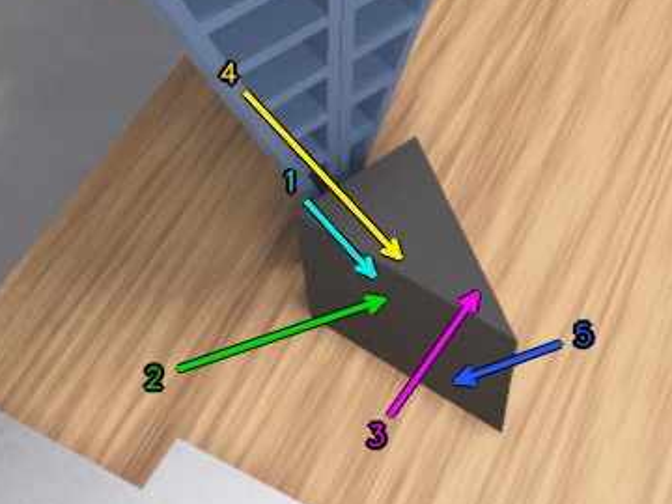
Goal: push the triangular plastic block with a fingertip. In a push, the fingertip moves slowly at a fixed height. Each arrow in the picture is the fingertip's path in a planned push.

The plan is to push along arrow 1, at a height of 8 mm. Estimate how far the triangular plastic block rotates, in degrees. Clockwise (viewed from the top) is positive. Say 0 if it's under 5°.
0
